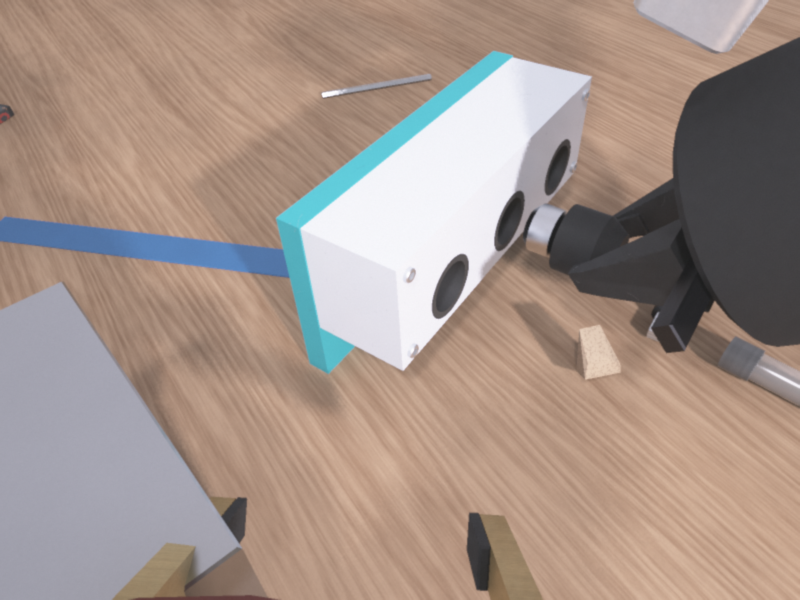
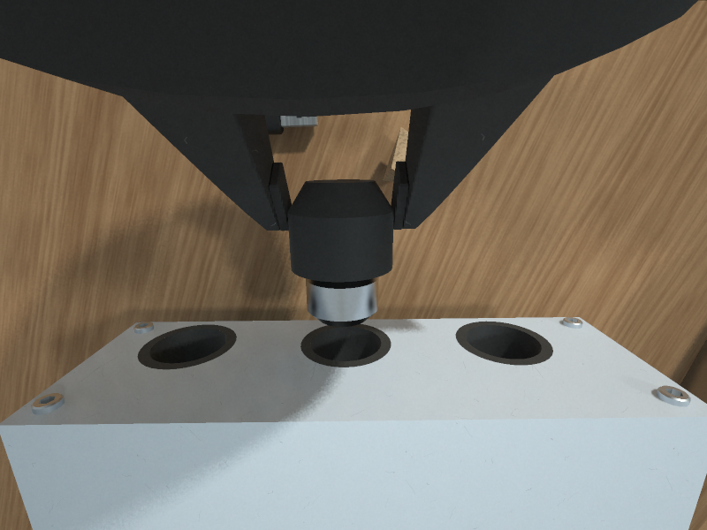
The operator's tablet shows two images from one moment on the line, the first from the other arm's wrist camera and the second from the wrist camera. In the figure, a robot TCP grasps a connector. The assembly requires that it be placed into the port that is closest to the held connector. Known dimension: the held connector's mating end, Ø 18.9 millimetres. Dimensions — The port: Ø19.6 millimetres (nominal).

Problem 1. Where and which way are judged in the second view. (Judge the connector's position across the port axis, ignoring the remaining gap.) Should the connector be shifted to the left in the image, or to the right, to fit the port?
It should be shifted to the right.
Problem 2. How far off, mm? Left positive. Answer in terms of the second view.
0.6 mm
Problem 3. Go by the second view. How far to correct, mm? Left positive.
-0.6 mm
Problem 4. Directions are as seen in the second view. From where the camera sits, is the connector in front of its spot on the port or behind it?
in front
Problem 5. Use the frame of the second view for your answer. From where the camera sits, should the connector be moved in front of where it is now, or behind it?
behind
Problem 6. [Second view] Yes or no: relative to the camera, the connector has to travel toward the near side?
No
